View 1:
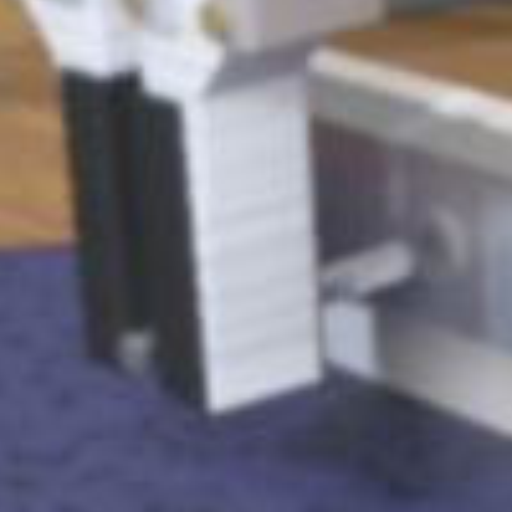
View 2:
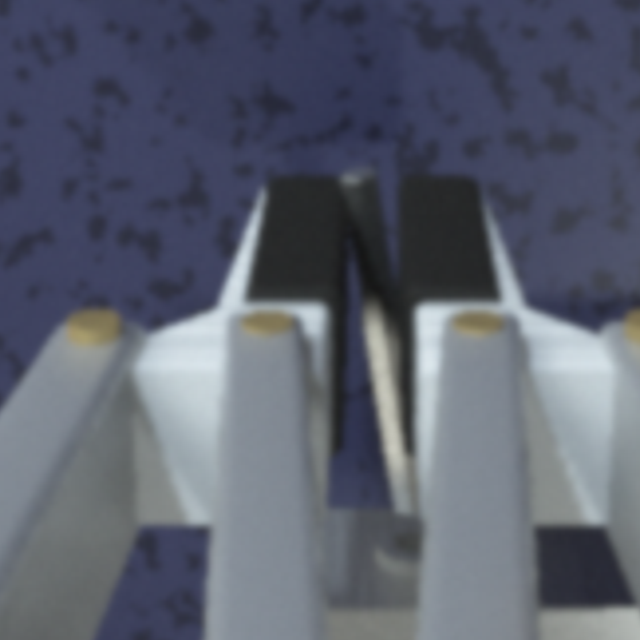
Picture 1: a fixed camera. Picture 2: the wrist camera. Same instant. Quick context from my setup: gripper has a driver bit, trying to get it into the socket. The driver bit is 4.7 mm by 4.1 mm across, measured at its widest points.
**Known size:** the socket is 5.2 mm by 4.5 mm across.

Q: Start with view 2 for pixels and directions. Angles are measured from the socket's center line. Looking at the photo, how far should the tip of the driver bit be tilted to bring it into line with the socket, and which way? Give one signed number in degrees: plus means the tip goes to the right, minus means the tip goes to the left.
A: -9°
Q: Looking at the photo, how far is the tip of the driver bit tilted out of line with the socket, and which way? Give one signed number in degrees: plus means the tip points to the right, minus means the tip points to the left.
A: 9°
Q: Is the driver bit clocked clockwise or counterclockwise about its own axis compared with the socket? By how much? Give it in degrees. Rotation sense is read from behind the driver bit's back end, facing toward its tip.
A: Can't tell exactly from this view: probably between 19° clockwise and 13° counterclockwise. A closer look or another angle would help.
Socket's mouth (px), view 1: [430, 247]
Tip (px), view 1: [401, 260]
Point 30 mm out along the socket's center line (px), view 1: [218, 304]
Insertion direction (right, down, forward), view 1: [0.87, -0.18, 0.46]
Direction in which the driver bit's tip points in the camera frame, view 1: [0.79, -0.20, 0.58]
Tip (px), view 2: [413, 506]
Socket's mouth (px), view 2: [412, 541]
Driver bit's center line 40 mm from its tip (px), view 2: [361, 191]
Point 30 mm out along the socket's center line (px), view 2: [414, 308]
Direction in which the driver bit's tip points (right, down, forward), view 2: [0.15, 0.95, 0.28]
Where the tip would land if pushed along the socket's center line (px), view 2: [412, 538]
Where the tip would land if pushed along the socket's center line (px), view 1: [430, 252]
